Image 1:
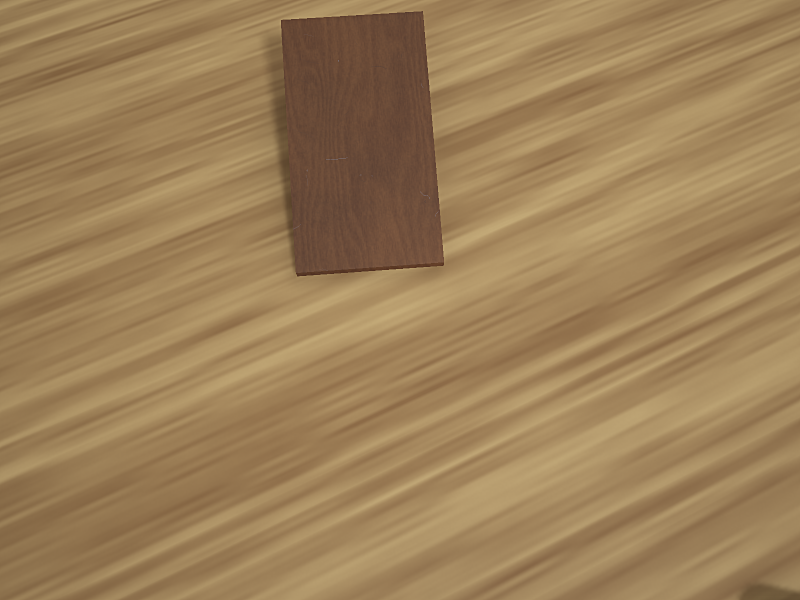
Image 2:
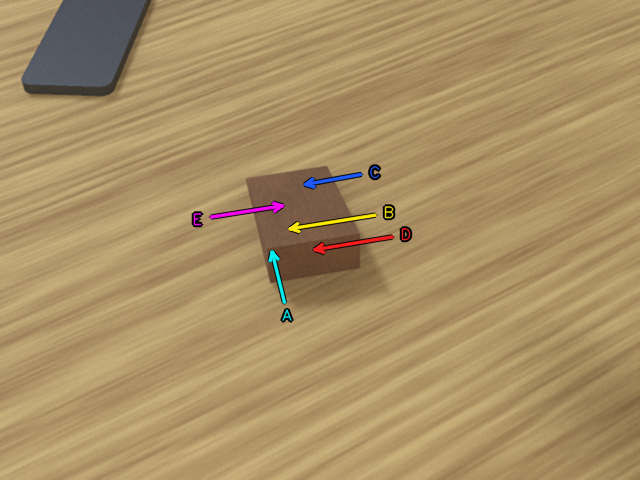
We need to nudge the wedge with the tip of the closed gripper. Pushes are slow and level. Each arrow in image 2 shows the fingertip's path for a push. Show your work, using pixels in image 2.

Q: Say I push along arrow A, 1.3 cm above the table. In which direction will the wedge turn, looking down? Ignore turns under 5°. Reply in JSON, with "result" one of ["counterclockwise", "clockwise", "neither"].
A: Center of mass: (303, 224)
Path: (284, 302) to (272, 252)
Looking along the push, its line passes 2.2 cm left of the center of mass.
Pushing on the left turns it clockwise.
Answer: {"result": "clockwise"}
